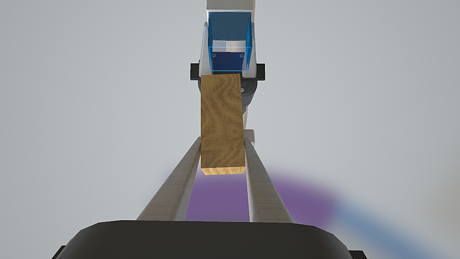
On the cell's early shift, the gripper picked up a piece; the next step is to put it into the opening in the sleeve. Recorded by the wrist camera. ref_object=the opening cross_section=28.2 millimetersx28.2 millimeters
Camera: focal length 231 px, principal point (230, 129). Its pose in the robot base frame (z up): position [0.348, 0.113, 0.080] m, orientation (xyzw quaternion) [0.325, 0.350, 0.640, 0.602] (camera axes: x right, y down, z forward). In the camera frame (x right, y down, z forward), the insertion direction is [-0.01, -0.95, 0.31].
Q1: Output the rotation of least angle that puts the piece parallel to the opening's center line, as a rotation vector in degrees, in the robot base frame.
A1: [1, 1, 1]
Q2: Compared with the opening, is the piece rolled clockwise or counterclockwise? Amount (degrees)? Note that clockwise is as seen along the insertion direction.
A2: Counterclockwise, 2°
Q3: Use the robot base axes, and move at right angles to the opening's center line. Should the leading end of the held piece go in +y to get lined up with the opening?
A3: Yes
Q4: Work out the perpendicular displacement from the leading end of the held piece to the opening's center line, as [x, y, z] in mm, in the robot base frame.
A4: [-0.3, 6.3, 0.0]
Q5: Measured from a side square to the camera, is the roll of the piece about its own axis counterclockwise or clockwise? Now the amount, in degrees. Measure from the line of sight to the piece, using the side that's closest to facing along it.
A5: Counterclockwise, 1°
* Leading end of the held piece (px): (221, 84)
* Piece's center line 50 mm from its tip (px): (223, 150)
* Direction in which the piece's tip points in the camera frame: [-0.04, -0.94, 0.33]
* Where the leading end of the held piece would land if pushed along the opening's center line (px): (221, 59)
